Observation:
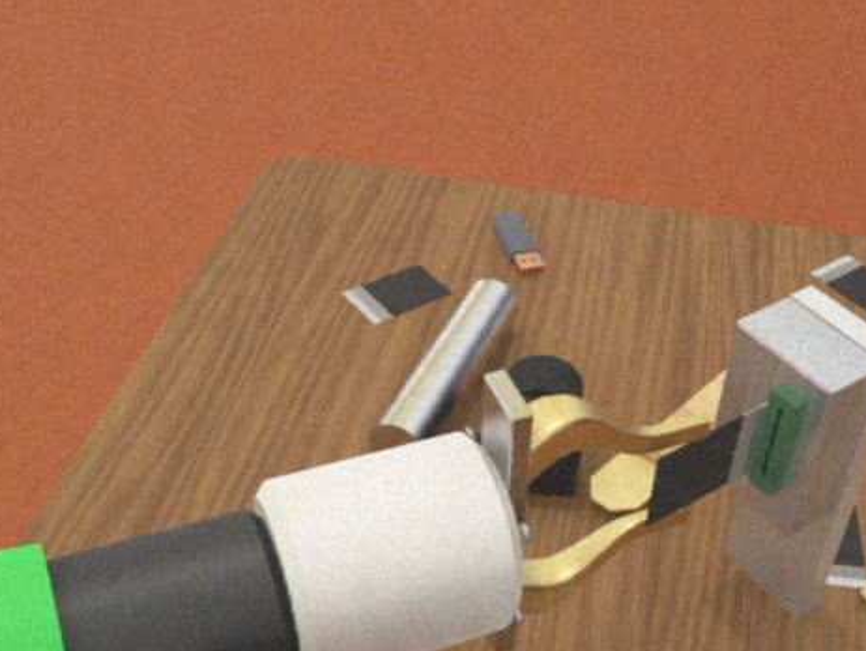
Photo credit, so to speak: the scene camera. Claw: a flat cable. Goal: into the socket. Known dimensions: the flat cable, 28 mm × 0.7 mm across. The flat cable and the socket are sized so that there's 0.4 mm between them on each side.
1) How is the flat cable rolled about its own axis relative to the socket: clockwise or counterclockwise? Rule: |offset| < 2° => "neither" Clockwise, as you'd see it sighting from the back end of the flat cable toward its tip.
neither

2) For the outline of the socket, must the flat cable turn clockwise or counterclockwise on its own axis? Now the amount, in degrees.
0°

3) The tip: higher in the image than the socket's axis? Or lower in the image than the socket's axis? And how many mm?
3.6 mm higher

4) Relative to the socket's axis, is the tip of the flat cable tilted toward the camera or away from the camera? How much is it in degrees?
0°

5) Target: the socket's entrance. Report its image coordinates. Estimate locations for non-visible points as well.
[770, 445]

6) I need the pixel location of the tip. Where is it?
[758, 437]

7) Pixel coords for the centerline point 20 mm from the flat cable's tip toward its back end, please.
[709, 463]

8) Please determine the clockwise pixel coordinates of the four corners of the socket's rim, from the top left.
[778, 407], [782, 410], [762, 480], [758, 477]

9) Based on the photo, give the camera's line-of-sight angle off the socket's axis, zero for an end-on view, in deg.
52

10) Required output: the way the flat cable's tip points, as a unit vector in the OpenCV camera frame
[0.80, -0.38, 0.46]

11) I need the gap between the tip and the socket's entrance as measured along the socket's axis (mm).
0.7

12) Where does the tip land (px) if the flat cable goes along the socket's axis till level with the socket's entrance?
[760, 436]

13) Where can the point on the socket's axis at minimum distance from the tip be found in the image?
[768, 446]
